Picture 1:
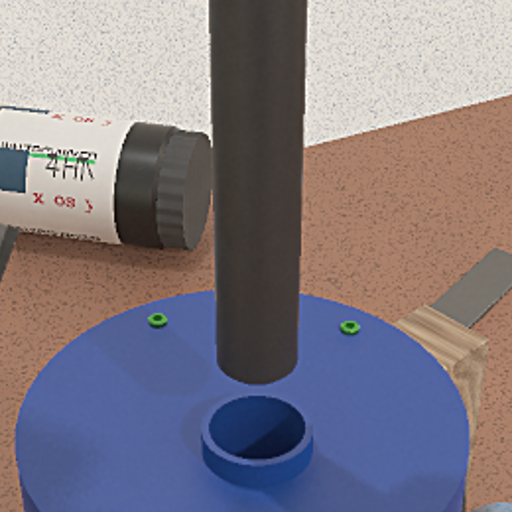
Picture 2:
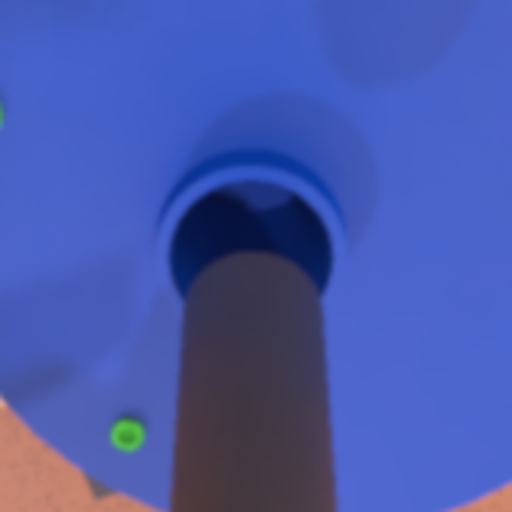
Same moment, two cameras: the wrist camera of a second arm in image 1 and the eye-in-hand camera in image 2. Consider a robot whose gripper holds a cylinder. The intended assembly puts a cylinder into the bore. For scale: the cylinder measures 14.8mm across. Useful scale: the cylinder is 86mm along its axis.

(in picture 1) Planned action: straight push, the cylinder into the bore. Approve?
Yes. It's lined up and straight, so slide it straight in.
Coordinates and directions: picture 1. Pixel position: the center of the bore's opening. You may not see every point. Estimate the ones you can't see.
(257, 426)
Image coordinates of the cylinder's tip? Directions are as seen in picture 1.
(257, 365)
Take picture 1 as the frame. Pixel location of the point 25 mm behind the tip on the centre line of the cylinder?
(257, 250)
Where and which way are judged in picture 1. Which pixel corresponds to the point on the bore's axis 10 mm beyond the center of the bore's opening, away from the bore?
(257, 386)
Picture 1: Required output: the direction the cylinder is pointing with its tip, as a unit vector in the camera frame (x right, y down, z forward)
[-0.02, 0.78, 0.62]
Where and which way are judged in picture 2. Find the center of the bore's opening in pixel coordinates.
(251, 259)
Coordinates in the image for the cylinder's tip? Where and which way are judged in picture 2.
(253, 312)
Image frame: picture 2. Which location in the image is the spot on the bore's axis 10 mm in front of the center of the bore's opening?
(251, 295)
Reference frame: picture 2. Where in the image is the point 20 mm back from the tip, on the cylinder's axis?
(253, 398)
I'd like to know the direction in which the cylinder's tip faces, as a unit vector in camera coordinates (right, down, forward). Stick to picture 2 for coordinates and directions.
[0.00, -0.56, 0.83]
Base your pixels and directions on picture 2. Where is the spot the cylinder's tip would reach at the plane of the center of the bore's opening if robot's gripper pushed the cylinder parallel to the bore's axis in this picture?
(252, 257)
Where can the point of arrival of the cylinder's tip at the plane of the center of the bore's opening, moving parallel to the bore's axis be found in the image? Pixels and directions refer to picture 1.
(257, 426)
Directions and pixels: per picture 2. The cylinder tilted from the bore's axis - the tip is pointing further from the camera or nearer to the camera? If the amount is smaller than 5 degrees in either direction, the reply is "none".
none
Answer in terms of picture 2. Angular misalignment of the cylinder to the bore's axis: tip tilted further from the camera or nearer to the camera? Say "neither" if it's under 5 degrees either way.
neither
